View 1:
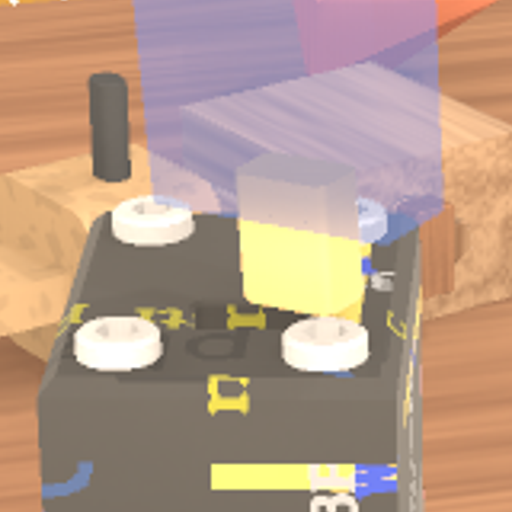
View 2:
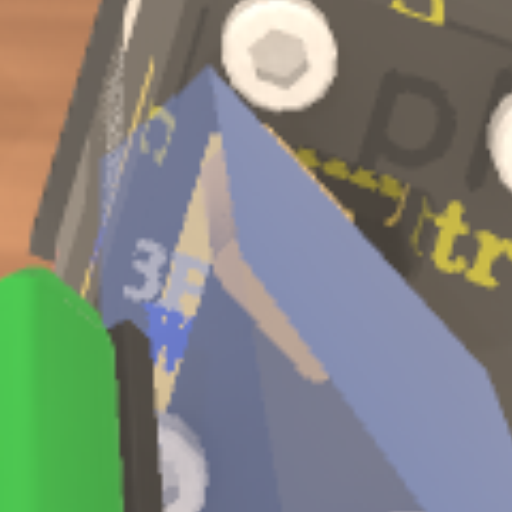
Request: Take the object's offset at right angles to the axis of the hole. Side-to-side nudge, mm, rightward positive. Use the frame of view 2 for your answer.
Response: 4 mm
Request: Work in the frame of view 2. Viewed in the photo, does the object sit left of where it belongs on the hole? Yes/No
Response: Yes
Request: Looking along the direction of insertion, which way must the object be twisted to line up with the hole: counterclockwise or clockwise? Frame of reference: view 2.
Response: counterclockwise
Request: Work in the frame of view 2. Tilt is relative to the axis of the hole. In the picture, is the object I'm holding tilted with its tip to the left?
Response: Yes
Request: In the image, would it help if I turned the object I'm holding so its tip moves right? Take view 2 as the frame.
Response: Yes
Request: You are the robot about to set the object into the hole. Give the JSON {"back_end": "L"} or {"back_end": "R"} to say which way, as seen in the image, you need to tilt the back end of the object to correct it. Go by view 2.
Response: {"back_end": "L"}
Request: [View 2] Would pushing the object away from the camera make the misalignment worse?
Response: No
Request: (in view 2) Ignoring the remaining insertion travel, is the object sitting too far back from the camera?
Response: No.
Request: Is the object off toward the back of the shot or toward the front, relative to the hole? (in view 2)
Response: Toward the front
